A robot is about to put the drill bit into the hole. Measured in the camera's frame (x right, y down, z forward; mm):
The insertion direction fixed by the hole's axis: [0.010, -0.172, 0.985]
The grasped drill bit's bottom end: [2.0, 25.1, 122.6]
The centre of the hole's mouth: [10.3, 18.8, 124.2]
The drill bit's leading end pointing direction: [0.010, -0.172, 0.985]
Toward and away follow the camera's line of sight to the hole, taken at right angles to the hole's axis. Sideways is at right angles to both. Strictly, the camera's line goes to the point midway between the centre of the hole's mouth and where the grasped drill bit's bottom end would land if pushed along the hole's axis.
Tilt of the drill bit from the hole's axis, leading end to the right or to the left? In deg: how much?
0 degrees
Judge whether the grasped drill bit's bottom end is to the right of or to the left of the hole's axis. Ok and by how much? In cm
0.9 cm left
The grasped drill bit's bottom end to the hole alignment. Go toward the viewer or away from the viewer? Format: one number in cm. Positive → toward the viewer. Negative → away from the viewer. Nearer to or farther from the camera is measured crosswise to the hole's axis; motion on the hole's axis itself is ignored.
+0.5
